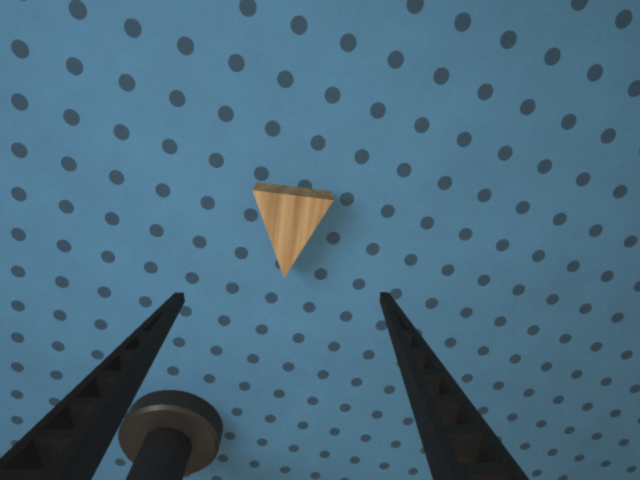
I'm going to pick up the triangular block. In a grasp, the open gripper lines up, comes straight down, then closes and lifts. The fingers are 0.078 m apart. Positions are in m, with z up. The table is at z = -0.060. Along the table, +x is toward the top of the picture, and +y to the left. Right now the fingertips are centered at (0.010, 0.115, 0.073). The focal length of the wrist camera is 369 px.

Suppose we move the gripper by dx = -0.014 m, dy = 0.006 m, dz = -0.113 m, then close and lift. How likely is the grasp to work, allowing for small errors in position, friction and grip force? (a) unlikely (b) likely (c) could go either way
b
